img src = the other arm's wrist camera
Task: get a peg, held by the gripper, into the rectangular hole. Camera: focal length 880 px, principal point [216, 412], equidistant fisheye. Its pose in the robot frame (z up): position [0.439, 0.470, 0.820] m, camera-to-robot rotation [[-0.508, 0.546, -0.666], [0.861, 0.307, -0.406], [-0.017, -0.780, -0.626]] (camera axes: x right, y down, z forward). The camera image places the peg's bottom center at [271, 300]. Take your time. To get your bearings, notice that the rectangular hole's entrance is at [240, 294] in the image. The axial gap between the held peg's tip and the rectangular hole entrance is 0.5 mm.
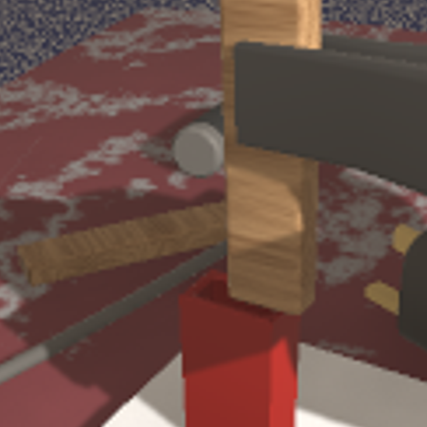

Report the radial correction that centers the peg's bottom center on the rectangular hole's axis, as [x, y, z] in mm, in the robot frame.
[0.5, -8.4, 0.0]
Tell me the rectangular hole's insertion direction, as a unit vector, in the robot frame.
[0.00, 0.00, -1.00]
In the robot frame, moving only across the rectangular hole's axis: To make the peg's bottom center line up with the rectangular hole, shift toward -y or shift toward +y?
-y
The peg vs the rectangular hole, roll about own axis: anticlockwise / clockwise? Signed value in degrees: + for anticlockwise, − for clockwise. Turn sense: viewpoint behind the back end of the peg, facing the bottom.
-1.3
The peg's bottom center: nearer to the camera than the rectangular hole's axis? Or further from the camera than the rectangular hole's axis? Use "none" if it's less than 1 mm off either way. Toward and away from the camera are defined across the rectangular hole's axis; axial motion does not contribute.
nearer
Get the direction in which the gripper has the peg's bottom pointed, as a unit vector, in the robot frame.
[0.03, 0.03, -1.00]
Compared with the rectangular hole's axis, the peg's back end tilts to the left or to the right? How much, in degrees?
left, 1.0°
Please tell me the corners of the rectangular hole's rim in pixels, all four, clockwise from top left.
[193, 292], [214, 275], [286, 295], [267, 314]
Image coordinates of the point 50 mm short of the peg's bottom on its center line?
[270, 98]
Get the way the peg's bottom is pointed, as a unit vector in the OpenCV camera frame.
[0.03, 0.80, 0.59]
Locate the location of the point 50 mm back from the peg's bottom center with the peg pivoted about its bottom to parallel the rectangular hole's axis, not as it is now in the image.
[274, 101]
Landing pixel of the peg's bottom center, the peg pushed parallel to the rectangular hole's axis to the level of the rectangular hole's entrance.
[271, 302]
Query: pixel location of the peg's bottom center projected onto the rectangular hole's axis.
[240, 292]
